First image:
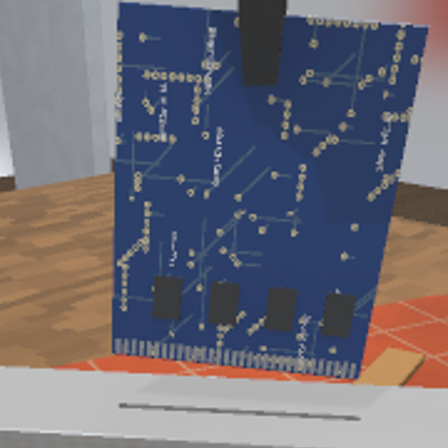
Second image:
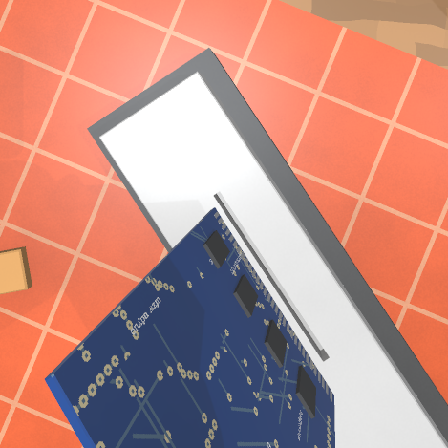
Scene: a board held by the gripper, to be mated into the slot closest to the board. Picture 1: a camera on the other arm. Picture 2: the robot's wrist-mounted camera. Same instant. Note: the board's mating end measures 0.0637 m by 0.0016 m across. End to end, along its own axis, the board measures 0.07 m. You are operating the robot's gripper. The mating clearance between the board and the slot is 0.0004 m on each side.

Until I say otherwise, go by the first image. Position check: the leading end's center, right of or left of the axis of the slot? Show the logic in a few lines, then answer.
Leading end at [234, 366], slot at [237, 411]
Gap along the axis ≈ 11.8 mm
Pushed straight in, it lands at [232, 409]
Its miss has a component of 5.2 px left
Scale that way ≈ 3.74 px/mm
Offset = 5.2 / 3.74 = 1.4 mm
Answer: left
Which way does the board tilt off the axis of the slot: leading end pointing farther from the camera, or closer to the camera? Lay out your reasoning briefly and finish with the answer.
If it were straight, the board would be seen about 68° from end-on
It's seen about 78° from end-on
Its tail end leans 78 - 68 = 10° farther from the camera, so its leading end points closer to the camera
Answer: closer
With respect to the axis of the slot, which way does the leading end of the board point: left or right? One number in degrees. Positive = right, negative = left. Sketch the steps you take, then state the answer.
Leading end at [234, 366]
50 mm back along its center line: [259, 131]
If it were straight, that would be at [244, 132]
The difference has a component of 15.3 px right
At about 4.66 px/mm, that's 15.3 / 4.66 = 3.3 mm
Its tail end leans asin(3.3 / 50) = 4° that way, so its leading end points left
Answer: -4
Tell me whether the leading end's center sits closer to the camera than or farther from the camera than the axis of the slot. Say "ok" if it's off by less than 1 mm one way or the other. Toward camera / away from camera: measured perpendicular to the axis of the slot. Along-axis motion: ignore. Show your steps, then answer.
The first image: leading end at [234, 366], slot at [237, 411]
The second image: leading end at [271, 300], slot at [271, 276]
Let g be the gap along the axis, d the offset away from the first image's camera, and s the offset to the right in the first image
s ≈ -1.4 mm
In the first image it looks 11.3 mm out along the axis: 0.9 g + 0.43 d = 11.3
In the second image it looks -0.5 mm across the axis (right is positive): -0.84 d - 0.54 s = -0.5
Solving: g = 11.8 mm, d = 1.5 mm
Answer: farther
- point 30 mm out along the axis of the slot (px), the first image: [243, 293]
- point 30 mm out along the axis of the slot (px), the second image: [274, 328]
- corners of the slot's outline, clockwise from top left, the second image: [213, 196], [220, 192], [329, 356], [322, 361]
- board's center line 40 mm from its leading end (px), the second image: [241, 410]
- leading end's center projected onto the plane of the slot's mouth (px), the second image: [270, 282]
